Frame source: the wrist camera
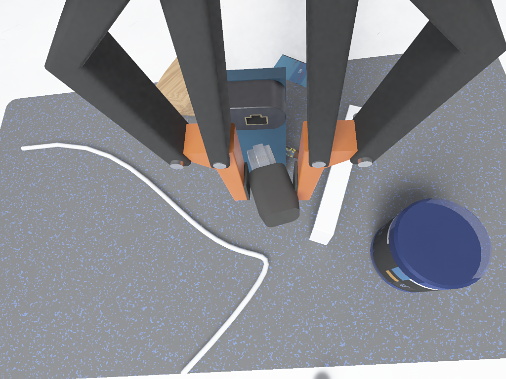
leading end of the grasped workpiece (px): [258, 151]
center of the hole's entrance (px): [256, 120]
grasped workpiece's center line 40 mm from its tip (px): [282, 217]
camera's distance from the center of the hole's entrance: 18.8 cm
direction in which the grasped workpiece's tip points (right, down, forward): [-0.25, -0.79, 0.56]
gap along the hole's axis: 29.6 mm
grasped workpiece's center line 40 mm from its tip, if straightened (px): [257, 228]
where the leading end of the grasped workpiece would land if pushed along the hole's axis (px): [259, 102]

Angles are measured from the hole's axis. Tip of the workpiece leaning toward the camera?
No

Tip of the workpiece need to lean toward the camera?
Yes

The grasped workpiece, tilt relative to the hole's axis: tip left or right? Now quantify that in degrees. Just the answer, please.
left, 16°

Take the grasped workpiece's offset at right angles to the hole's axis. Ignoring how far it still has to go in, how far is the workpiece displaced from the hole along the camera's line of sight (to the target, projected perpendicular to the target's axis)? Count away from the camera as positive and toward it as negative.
-17.6 mm

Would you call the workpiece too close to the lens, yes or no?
Yes
